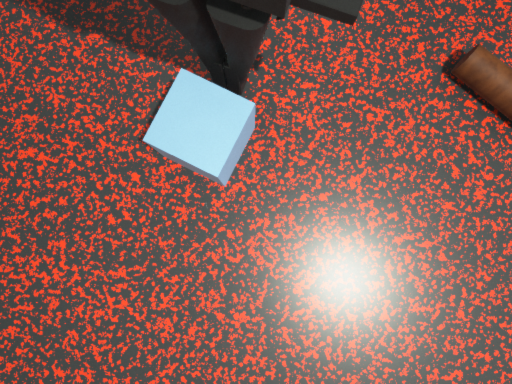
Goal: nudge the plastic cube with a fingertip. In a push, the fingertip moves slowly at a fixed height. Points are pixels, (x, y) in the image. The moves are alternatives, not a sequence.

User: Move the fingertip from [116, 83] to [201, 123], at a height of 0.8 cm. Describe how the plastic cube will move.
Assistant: It slides, and turns clockwise by about 15° (seen from above).

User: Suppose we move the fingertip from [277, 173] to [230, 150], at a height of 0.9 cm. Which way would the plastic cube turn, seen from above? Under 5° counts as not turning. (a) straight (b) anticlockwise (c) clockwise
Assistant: a
